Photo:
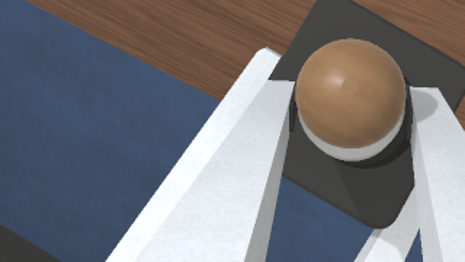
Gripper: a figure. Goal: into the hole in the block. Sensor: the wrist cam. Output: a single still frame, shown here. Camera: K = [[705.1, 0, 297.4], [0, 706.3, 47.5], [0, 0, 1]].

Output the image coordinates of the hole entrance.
(365, 113)
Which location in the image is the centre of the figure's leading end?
(351, 113)
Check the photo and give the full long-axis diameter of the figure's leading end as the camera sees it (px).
91
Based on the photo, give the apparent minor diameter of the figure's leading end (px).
89
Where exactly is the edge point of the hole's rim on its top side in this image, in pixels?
(364, 58)
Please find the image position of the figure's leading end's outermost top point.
(351, 68)
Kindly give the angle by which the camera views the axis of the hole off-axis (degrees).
7
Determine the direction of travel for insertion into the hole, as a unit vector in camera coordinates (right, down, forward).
[-0.03, 0.09, 1.00]
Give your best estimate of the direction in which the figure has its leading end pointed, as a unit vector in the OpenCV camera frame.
[0.08, 0.18, 0.98]
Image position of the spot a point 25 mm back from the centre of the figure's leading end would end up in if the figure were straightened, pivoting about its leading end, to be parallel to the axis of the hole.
(363, 113)
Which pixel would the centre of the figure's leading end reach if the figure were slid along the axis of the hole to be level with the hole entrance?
(350, 113)
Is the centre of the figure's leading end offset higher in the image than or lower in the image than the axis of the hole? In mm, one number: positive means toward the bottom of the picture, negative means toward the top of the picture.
0.1
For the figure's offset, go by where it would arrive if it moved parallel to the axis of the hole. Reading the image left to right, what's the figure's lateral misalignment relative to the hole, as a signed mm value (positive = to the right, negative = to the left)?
-3.8 mm
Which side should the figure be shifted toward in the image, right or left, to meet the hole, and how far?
Right, 3.8 mm
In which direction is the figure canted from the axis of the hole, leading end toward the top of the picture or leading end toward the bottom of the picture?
down
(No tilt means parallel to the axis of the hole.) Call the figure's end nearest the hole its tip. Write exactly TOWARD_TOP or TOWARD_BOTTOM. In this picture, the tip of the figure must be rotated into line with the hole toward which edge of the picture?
TOWARD_TOP
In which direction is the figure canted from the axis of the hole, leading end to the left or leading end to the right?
right
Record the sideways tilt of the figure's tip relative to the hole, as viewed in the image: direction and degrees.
Right, 6°
